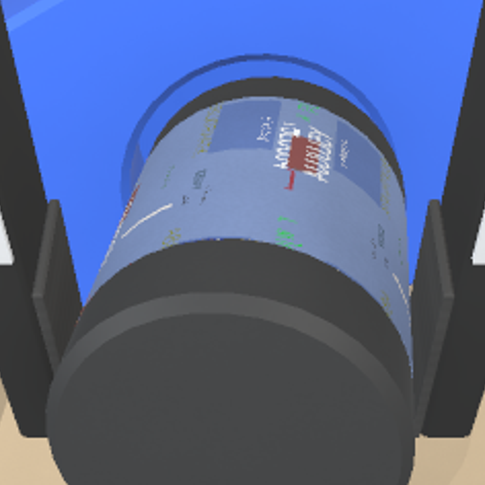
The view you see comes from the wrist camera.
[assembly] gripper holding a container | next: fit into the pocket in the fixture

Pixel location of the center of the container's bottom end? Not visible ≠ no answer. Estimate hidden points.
(273, 202)
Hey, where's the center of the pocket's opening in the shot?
(260, 193)
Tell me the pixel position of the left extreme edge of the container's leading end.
(155, 208)
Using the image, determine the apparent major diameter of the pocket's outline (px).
260 px
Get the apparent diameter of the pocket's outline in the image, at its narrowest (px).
236 px
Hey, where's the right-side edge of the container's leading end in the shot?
(395, 196)
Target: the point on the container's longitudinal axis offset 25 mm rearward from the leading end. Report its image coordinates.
(262, 262)
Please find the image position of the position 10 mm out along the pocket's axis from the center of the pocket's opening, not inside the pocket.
(262, 215)
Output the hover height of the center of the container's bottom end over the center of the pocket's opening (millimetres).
5.9 mm
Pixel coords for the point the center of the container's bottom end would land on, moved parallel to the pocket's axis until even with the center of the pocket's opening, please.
(271, 189)
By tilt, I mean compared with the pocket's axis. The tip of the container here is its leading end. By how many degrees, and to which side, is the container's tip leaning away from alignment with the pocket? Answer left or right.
8 degrees, right
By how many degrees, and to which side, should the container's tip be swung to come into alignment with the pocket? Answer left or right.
8 degrees, left
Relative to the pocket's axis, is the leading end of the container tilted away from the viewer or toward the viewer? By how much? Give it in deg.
Away, 1 deg
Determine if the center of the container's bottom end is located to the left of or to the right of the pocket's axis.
Right
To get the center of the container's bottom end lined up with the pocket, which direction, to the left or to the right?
Left
